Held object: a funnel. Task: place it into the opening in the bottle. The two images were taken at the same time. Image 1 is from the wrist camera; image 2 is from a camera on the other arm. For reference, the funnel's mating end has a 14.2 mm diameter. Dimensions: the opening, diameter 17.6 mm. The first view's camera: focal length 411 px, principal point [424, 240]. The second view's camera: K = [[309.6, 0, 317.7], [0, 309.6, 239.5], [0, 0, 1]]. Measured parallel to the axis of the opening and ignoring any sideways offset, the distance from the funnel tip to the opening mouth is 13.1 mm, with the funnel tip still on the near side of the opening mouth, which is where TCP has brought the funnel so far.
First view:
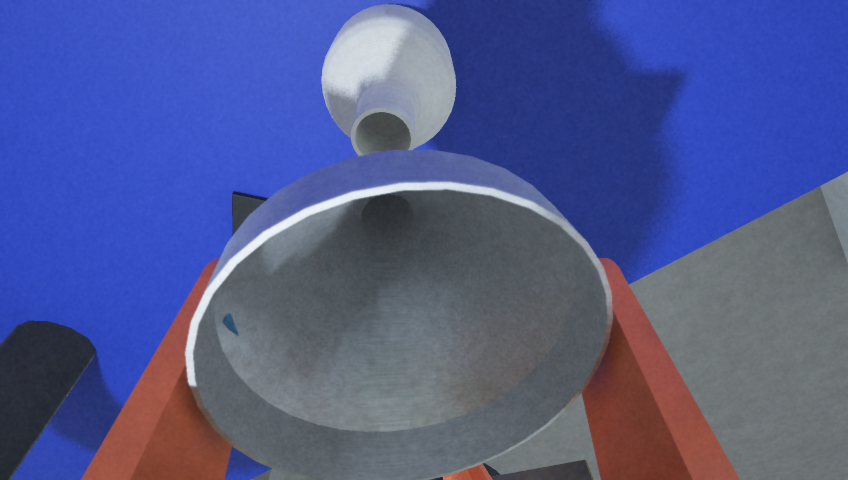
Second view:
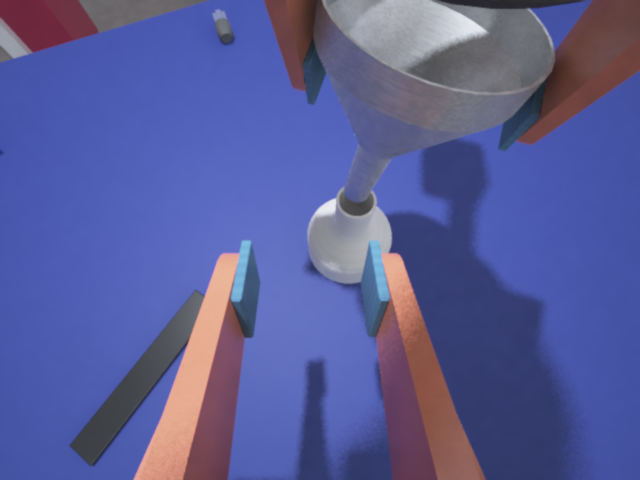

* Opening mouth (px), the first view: [383, 138]
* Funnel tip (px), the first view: [379, 169]
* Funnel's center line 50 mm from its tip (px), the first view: [396, 268]
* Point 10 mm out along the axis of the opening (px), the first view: [381, 154]
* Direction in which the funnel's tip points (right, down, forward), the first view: [-0.16, -0.53, 0.83]
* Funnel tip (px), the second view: [356, 192]
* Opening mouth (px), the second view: [356, 200]
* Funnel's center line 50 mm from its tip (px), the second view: [399, 99]
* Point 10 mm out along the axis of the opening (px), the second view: [358, 189]
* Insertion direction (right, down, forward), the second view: [0.01, 0.38, 0.92]
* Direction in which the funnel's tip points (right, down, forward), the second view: [-0.16, 0.45, 0.88]
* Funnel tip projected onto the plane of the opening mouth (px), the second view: [353, 205]
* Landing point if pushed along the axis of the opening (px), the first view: [381, 148]
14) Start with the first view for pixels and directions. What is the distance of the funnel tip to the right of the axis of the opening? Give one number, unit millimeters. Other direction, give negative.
0.0
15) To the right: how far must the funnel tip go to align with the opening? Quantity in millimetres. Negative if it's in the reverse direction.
0.0
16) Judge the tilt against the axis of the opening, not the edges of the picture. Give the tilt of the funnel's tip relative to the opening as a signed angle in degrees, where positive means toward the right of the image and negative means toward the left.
-6.7°
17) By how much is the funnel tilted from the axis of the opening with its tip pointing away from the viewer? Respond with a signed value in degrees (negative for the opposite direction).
8.7
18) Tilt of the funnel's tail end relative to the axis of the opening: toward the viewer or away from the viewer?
Toward
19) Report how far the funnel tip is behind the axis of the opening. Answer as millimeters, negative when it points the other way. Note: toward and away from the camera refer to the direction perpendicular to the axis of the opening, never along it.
3.4
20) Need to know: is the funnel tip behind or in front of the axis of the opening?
Behind
